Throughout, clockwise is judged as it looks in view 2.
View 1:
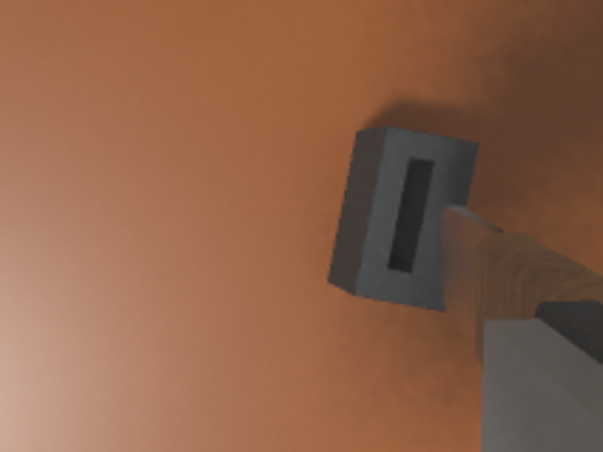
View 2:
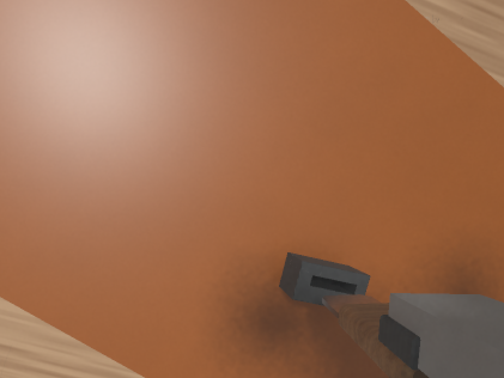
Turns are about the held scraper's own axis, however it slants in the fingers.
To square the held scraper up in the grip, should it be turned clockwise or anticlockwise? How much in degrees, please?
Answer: Clockwise, 3°
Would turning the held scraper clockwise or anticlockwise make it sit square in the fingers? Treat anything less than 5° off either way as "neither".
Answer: neither
